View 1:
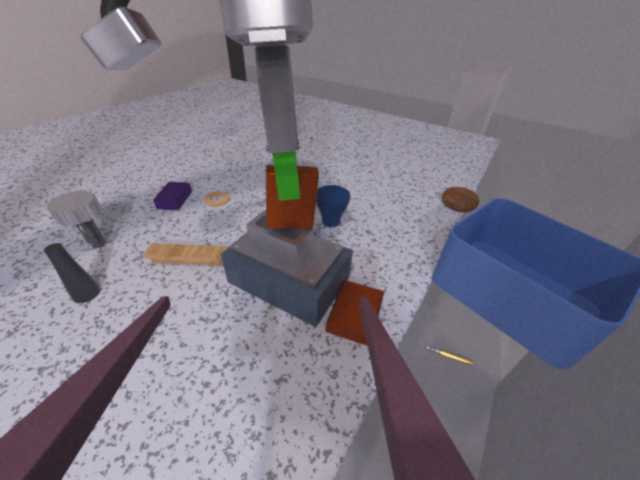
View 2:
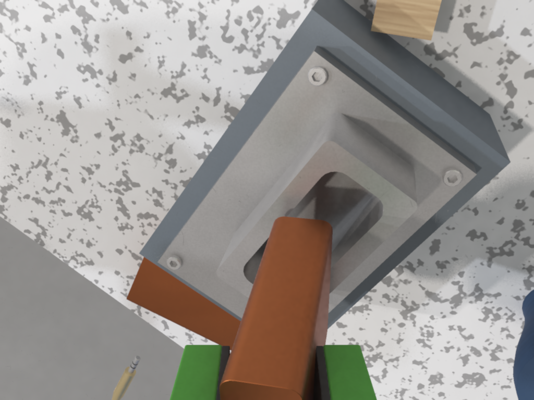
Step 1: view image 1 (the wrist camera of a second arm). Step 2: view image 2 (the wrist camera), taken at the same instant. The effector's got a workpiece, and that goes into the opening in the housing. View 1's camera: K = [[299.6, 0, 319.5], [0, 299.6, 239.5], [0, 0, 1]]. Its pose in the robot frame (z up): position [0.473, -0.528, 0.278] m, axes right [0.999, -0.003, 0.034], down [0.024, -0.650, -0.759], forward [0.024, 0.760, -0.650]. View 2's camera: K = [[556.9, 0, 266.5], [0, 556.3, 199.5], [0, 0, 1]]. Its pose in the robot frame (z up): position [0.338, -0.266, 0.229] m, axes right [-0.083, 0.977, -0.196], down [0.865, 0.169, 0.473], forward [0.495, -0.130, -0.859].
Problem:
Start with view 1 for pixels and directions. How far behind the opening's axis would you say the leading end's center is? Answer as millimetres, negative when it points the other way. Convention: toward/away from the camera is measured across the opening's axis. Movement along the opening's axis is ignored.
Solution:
-2
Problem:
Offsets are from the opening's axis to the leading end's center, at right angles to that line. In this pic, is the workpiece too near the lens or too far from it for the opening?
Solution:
Too near
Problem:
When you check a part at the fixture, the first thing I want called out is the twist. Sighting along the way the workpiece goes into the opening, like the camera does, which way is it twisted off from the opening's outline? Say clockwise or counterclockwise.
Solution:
counterclockwise
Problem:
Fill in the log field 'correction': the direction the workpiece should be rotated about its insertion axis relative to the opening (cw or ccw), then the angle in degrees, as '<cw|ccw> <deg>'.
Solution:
cw 34.8
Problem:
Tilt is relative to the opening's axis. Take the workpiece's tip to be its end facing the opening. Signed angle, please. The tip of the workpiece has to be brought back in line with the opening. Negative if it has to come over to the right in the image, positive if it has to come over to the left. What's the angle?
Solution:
-3.9°
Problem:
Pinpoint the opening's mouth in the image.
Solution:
(279, 226)
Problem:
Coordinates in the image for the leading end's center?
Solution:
(290, 223)
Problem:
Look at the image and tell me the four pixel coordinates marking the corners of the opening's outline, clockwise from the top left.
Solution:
(253, 223), (265, 213), (306, 229), (294, 240)
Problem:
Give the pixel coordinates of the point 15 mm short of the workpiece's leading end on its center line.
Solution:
(290, 211)
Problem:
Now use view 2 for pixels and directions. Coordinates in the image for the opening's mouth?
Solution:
(309, 242)
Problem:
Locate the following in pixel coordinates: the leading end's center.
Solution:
(302, 280)
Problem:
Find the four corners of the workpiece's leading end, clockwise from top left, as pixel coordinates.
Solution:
(273, 215), (333, 220), (327, 337), (275, 330)
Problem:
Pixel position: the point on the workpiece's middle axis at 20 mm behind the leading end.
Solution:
(292, 324)
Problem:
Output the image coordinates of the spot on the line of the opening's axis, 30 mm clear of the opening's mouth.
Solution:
(295, 301)
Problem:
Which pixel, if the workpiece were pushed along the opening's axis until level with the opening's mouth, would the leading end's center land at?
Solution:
(304, 270)
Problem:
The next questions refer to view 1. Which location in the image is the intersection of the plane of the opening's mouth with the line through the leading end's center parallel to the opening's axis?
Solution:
(290, 226)
